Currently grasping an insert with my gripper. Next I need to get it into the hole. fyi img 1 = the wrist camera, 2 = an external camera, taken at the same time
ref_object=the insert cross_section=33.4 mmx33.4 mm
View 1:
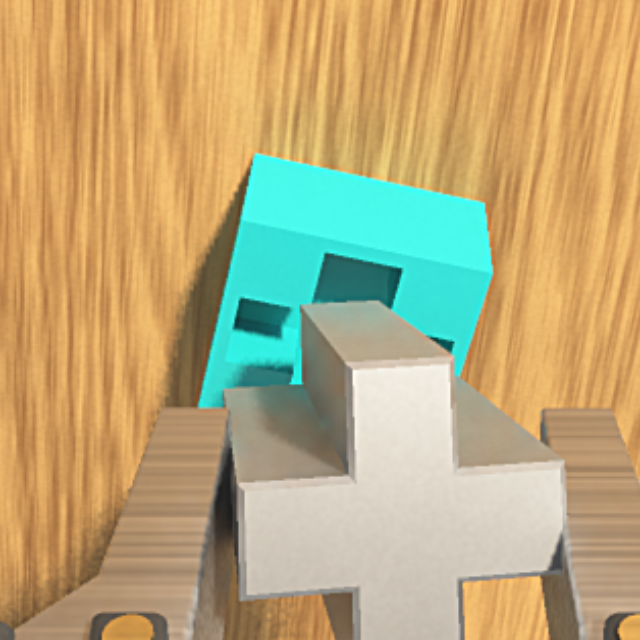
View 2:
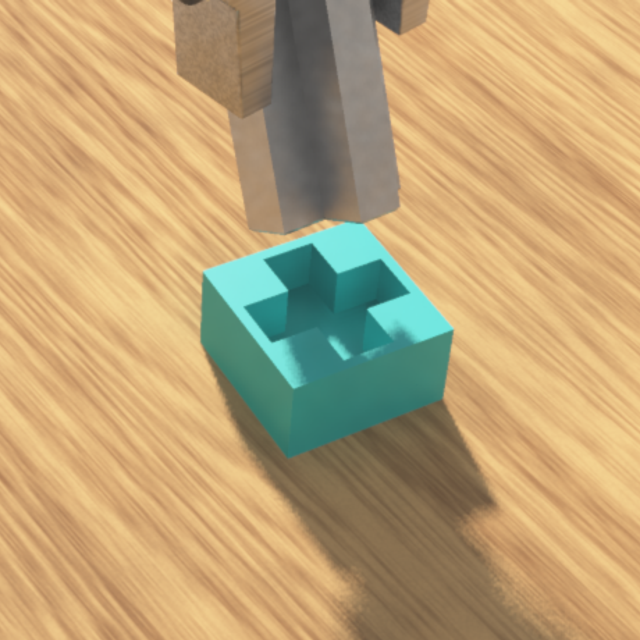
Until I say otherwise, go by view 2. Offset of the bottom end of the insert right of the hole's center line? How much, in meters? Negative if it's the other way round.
-0.002
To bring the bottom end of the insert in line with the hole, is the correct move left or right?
right
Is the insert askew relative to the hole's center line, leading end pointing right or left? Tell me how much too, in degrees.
right, 14°
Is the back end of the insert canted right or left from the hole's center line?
left
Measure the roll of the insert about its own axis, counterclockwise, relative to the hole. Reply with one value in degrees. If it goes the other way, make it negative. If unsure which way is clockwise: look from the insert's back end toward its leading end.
14
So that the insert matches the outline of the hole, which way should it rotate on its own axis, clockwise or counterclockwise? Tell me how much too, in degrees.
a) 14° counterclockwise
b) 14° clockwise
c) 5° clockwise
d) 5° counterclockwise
b
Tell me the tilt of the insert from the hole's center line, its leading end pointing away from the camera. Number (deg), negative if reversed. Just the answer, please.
-26
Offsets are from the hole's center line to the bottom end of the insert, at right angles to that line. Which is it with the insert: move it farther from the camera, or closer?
Move it closer to the camera, 4 mm.
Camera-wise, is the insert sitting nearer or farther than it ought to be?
farther
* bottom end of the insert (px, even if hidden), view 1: (342, 421)
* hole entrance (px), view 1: (339, 351)
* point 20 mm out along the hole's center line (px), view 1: (334, 435)
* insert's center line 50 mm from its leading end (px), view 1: (394, 510)
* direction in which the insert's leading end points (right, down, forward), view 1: [-0.14, 0.09, 0.99]
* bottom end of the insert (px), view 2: (326, 211)
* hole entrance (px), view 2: (327, 299)
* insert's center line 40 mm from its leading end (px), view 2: (294, 20)
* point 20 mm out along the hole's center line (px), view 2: (334, 229)
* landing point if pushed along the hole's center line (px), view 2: (319, 287)
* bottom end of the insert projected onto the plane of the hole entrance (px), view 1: (347, 330)
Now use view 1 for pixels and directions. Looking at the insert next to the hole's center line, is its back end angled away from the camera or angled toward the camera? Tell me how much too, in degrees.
toward, 29°
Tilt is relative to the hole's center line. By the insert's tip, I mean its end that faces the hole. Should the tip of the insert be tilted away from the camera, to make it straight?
No
